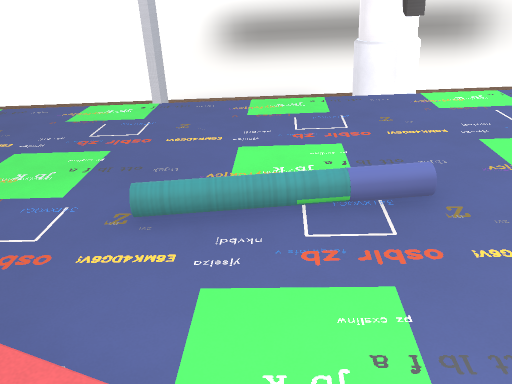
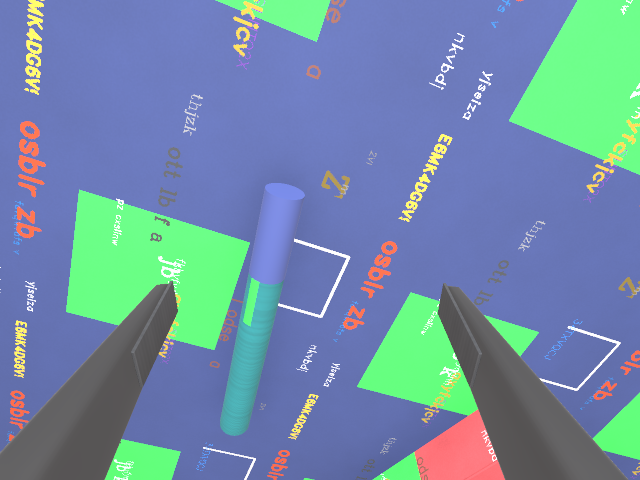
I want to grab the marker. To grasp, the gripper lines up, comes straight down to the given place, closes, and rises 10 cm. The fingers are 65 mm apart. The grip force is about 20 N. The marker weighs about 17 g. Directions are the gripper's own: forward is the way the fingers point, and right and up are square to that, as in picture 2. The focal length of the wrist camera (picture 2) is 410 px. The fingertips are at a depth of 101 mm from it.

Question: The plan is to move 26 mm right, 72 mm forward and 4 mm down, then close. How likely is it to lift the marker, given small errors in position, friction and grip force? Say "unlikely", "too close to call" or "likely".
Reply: unlikely

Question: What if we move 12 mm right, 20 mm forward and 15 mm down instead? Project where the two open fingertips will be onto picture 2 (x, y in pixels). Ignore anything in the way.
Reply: (240, 298) and (451, 299)

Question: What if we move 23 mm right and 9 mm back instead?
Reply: (266, 319) and (549, 321)
